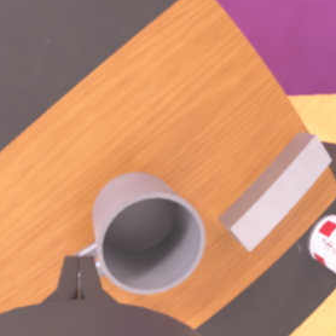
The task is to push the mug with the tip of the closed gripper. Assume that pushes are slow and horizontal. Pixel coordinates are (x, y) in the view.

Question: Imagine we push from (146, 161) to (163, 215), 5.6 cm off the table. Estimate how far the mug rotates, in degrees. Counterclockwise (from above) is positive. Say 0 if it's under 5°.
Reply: -19
